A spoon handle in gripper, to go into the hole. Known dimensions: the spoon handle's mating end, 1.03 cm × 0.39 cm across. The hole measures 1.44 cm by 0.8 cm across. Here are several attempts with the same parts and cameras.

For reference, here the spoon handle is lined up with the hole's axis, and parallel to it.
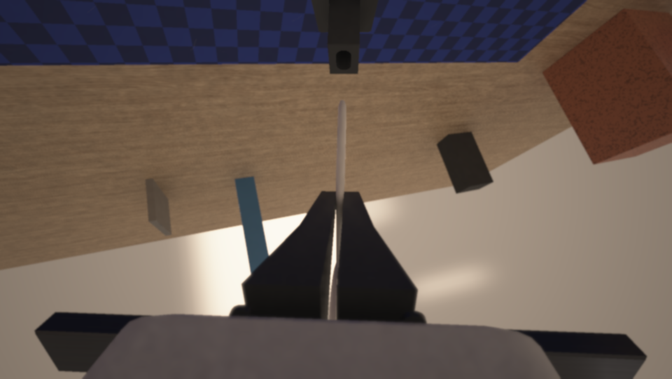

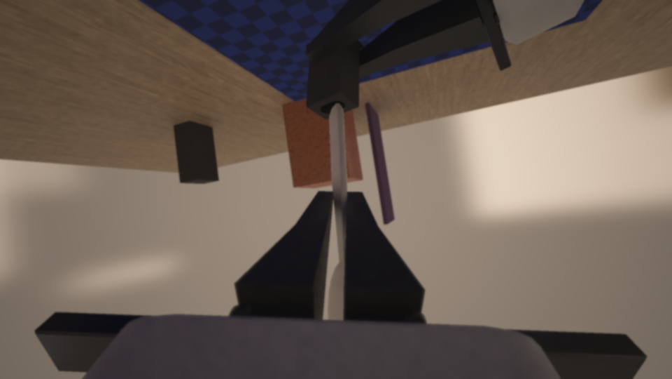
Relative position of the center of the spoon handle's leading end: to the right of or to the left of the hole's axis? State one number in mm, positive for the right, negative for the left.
2
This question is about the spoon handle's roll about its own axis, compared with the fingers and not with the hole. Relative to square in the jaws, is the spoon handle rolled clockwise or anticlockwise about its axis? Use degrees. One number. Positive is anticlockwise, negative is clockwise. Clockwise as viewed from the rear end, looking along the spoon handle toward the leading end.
-31
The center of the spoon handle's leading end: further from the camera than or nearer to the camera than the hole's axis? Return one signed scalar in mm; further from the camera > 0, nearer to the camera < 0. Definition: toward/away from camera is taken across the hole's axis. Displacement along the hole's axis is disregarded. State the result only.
-1
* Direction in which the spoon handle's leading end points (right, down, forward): [-0.04, -0.94, 0.35]

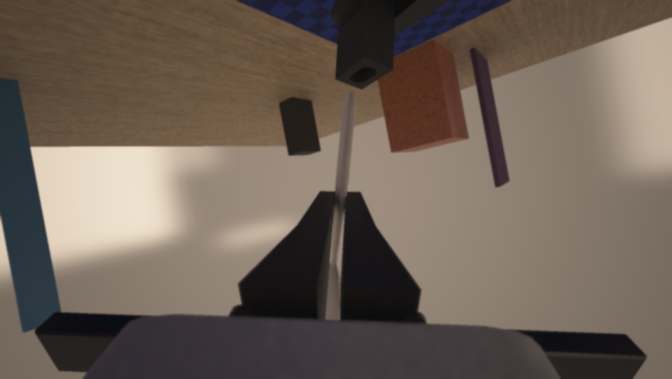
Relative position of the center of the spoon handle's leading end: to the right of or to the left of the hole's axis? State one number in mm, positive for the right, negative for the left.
-5
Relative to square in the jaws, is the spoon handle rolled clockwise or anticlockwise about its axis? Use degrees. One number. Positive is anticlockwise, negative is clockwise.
-19
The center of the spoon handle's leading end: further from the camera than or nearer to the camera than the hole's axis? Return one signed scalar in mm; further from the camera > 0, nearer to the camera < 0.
0
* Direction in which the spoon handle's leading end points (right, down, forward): [0.10, -0.99, -0.04]

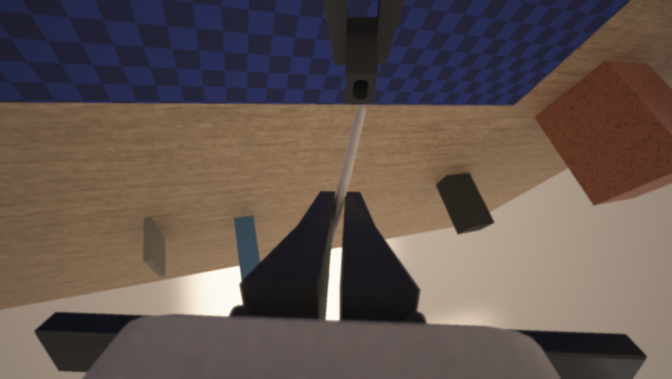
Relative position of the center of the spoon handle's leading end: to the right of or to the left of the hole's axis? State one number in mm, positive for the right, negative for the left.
0
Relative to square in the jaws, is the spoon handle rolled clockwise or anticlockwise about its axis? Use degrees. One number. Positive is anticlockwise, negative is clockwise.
-14
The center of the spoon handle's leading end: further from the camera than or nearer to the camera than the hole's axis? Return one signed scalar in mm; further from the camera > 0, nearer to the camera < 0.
0
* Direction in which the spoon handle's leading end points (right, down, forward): [0.22, -0.92, 0.34]
